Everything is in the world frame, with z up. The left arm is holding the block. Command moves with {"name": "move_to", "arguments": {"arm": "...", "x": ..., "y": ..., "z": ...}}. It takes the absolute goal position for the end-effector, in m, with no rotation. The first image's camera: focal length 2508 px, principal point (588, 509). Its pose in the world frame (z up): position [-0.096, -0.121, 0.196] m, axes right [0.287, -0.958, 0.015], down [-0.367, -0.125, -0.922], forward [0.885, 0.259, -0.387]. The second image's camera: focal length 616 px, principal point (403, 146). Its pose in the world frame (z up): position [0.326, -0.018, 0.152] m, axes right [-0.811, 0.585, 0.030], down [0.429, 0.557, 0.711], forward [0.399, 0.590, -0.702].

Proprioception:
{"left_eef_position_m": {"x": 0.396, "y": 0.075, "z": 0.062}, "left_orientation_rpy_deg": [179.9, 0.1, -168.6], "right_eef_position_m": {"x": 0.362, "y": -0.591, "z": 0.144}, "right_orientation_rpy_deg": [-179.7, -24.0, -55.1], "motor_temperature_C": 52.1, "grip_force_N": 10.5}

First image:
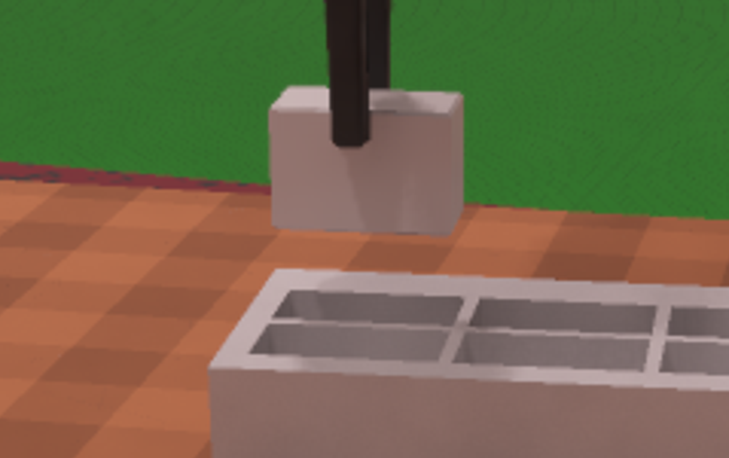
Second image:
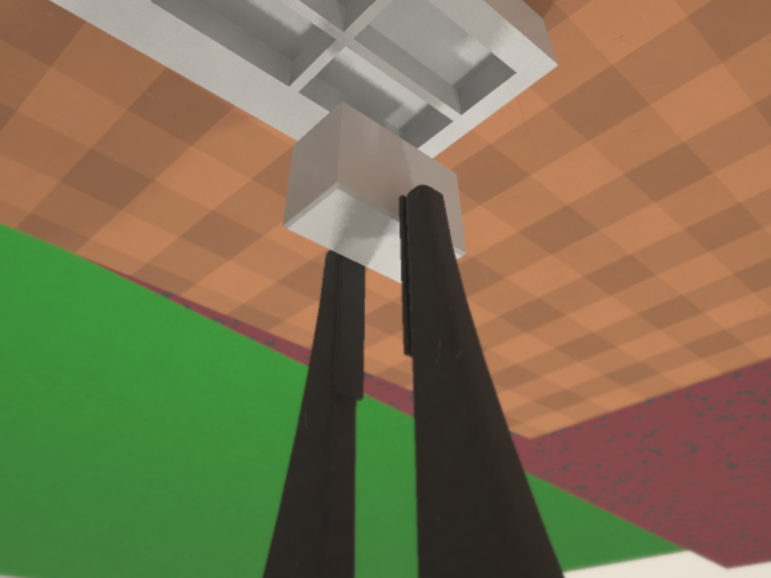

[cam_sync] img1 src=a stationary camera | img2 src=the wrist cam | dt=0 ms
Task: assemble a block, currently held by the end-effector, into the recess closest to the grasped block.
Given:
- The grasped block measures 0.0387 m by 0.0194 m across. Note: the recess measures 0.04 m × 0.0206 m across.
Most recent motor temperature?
52.1 C
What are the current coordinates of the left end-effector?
{"x": 0.396, "y": 0.075, "z": 0.062}
